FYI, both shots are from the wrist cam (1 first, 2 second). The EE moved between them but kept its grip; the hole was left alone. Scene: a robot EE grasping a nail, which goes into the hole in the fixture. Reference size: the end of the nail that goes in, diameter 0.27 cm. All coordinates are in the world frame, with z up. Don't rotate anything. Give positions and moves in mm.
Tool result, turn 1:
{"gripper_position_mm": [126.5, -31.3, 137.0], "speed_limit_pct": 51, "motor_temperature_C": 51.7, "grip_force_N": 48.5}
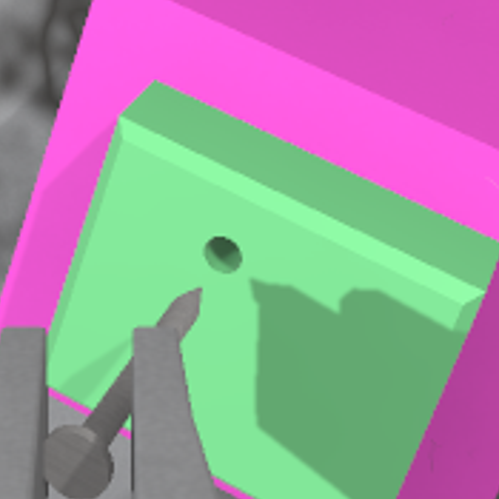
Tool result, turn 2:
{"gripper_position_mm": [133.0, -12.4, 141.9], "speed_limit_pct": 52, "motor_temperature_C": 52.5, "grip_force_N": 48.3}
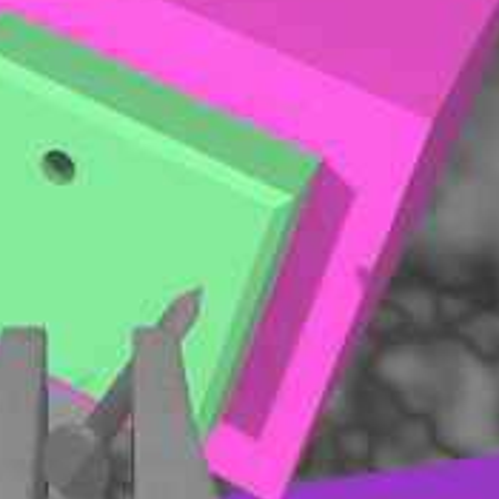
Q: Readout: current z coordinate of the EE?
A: 141.9 mm
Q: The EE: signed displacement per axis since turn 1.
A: [6.5, 18.9, 4.9]
